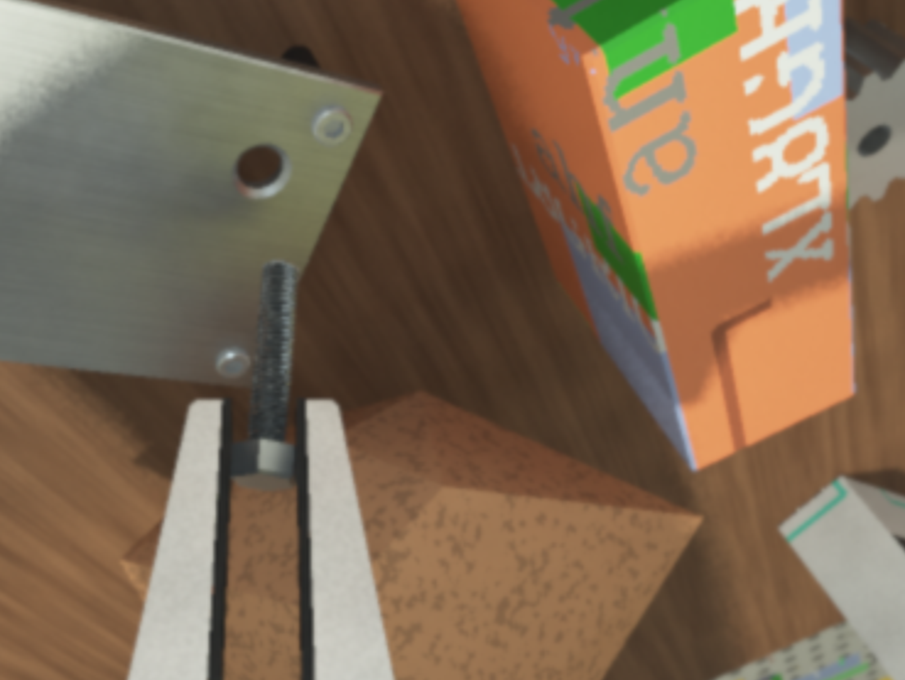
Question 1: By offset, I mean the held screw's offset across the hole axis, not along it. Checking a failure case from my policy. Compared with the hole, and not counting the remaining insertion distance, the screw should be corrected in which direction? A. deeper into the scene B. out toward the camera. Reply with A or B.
B

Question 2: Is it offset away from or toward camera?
Away

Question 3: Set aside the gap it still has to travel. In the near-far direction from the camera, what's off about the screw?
It's too far from the camera.

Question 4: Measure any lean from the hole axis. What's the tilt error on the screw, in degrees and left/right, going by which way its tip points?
23.8° right

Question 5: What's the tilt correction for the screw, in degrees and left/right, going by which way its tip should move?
23.8° left

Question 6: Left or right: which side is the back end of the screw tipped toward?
Left

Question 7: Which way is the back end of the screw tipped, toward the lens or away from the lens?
Away from the lens

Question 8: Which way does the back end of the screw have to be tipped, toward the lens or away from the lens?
Toward the lens
